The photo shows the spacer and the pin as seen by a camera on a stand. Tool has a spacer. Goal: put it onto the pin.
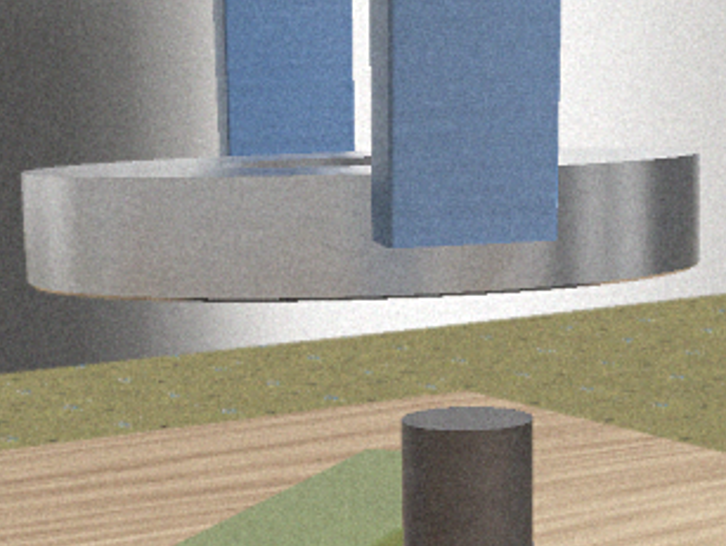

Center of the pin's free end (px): [467, 418]
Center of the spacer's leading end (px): [362, 270]
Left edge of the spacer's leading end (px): [32, 280]
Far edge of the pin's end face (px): [465, 406]
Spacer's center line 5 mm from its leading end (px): [361, 211]
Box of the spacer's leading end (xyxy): [29, 246, 697, 302]
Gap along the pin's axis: 13.3 mm
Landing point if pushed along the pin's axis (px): [365, 424]
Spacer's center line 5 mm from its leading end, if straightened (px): [361, 211]
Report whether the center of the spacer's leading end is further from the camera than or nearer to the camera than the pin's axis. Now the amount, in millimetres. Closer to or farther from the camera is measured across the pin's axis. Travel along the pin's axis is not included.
Nearer, 2.2 mm
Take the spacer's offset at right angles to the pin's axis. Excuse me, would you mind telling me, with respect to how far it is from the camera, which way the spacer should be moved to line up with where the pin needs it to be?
Farther from the camera
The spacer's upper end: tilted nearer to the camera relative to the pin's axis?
No
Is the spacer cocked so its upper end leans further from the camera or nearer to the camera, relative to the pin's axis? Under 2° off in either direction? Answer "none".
Further
